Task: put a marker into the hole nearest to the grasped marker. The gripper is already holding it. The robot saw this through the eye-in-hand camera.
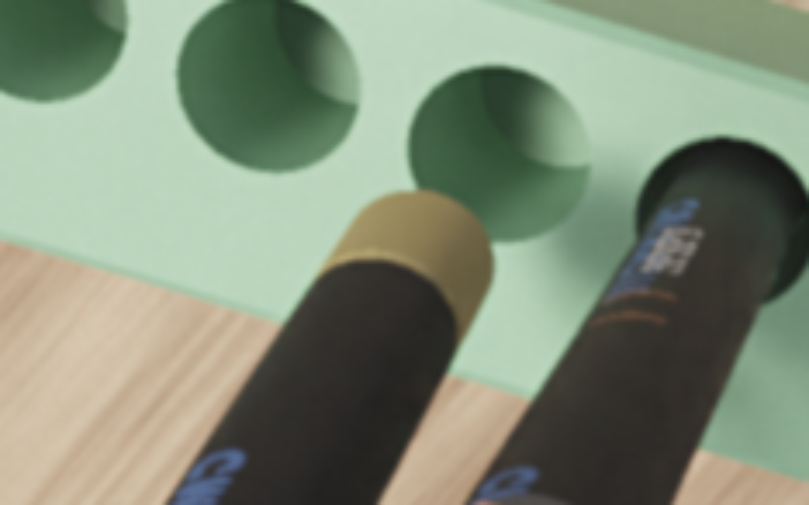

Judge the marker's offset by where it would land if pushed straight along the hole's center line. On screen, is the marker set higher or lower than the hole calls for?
lower
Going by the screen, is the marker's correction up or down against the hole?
The correction is up on the screen.
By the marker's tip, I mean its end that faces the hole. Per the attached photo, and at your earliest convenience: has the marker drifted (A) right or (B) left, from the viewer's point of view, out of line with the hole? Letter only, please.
A
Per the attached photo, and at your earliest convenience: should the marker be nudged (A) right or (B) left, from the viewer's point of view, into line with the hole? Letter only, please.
B
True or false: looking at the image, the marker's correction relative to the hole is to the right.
False
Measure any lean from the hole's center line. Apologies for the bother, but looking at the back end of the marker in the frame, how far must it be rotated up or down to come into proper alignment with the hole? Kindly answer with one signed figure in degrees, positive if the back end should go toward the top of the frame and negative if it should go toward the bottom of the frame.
+8°
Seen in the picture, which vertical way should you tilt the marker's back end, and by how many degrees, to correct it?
Up, 8°
